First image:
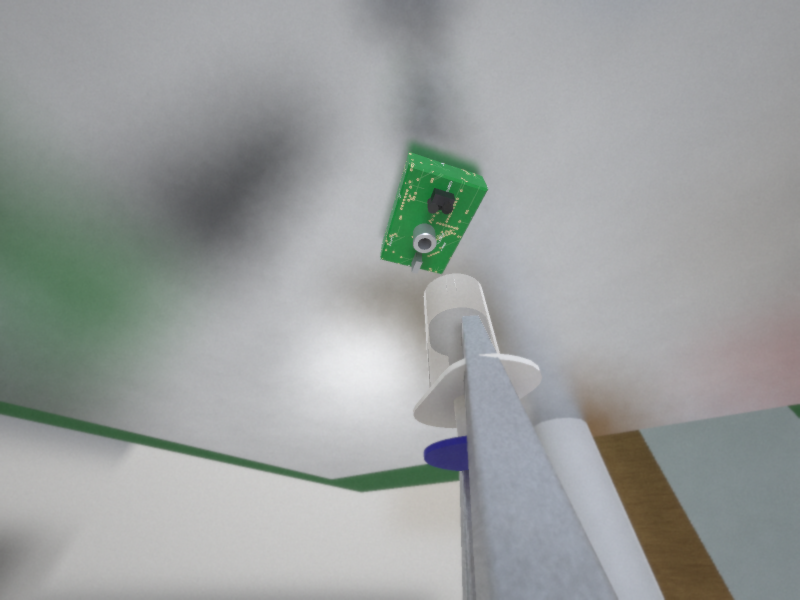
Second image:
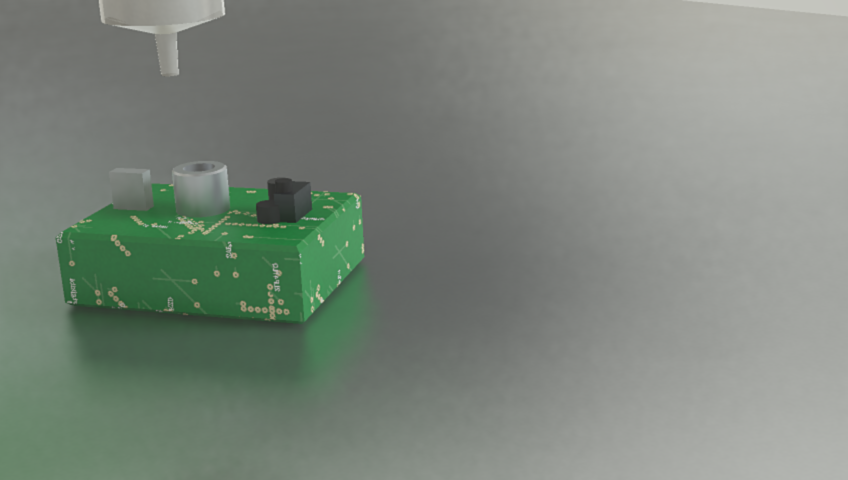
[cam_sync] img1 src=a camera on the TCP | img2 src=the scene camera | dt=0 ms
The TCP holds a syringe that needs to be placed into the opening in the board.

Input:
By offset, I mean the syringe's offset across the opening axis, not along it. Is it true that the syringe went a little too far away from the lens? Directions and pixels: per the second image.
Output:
No
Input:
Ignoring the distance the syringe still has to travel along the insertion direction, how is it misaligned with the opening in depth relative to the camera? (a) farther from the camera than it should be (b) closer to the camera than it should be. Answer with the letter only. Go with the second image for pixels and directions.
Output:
b
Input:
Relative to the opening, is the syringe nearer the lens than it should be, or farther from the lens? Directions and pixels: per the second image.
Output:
Nearer
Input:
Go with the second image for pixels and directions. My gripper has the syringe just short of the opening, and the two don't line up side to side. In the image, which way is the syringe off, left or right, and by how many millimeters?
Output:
Left, 4 mm
